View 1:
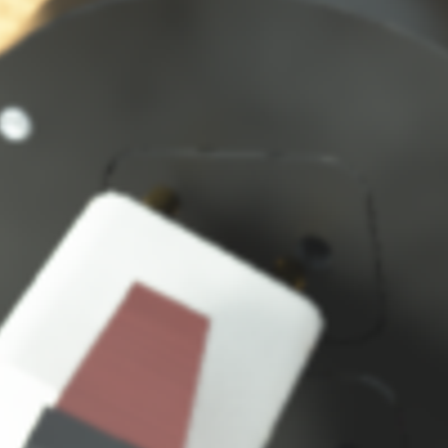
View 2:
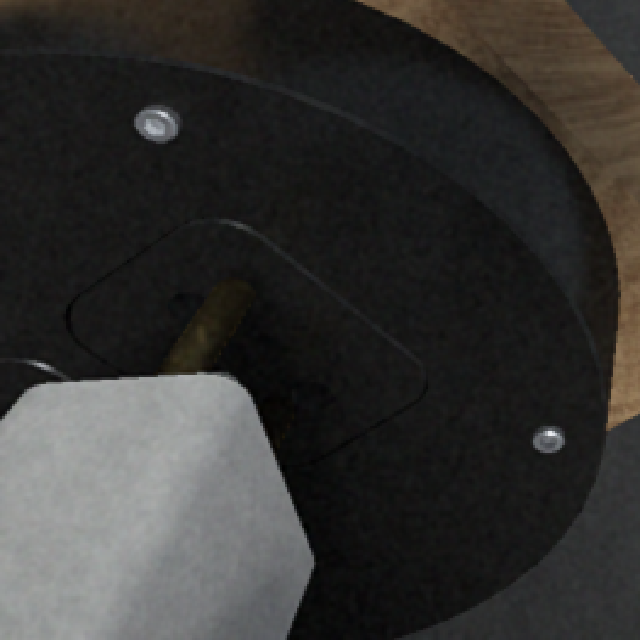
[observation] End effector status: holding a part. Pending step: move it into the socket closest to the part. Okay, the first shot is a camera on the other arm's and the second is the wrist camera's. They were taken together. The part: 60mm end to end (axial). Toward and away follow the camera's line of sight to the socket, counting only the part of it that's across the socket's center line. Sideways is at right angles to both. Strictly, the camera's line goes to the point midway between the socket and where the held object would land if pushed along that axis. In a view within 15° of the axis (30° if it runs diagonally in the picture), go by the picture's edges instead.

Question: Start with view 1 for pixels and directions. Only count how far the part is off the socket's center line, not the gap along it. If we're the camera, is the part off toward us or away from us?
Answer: toward us
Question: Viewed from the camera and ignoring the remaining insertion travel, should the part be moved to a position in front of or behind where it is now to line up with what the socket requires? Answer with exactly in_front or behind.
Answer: behind
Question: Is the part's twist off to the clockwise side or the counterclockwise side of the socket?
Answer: clockwise
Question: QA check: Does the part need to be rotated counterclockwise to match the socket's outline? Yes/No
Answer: Yes
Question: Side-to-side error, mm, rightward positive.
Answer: -3.1 mm
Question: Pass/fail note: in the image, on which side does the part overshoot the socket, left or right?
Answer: Left
